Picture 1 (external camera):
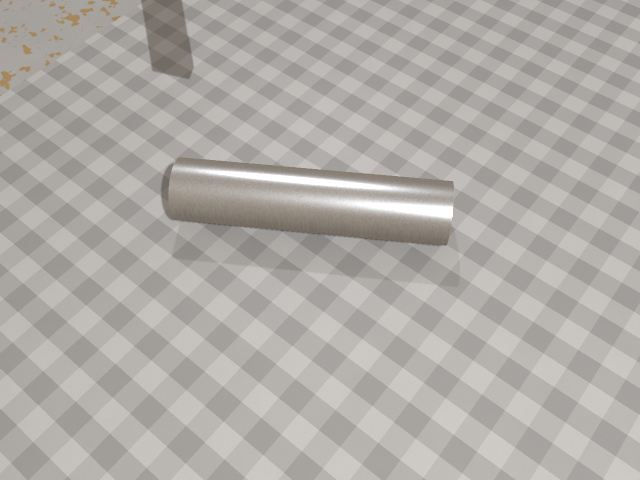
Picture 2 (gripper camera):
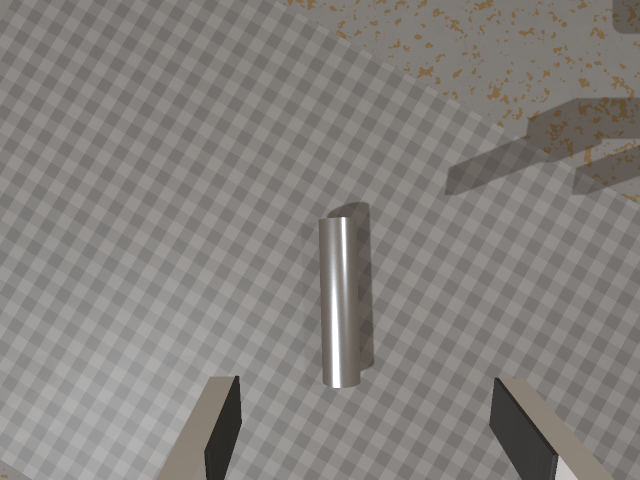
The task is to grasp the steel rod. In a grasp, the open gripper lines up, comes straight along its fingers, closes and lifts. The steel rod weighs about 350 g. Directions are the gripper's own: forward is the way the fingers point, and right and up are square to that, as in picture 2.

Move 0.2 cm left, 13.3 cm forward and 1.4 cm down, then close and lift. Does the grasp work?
No

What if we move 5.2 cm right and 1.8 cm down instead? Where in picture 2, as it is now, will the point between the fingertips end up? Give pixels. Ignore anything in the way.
(562, 462)

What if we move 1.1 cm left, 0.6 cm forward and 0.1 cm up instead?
(320, 381)

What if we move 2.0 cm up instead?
(367, 327)

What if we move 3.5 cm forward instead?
(354, 335)

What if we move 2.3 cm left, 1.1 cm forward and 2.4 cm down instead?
(280, 446)

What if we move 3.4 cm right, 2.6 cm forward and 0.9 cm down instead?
(463, 373)

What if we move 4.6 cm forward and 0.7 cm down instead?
(352, 337)

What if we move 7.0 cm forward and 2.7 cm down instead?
(347, 353)
